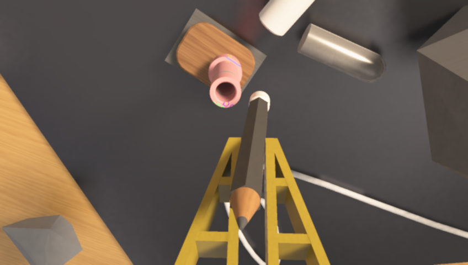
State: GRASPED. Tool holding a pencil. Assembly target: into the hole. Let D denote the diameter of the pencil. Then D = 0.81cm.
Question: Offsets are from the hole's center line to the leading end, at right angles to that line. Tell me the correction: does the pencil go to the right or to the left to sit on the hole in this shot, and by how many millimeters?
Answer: To the left, 14.0 millimeters
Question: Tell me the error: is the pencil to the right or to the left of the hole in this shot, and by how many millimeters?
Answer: To the right, 14.0 millimeters
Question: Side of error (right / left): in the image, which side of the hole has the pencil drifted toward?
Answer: Right
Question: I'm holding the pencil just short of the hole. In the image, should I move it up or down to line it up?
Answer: up
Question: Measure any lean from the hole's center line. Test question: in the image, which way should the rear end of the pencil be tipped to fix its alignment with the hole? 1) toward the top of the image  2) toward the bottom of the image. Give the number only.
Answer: 1
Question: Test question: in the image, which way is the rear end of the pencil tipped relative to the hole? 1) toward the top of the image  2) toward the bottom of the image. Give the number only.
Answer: 2
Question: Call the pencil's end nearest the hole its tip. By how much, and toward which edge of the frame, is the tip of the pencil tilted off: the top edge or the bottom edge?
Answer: 1.6° toward the top edge
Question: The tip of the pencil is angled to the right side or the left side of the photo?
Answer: It is angled to the right side.
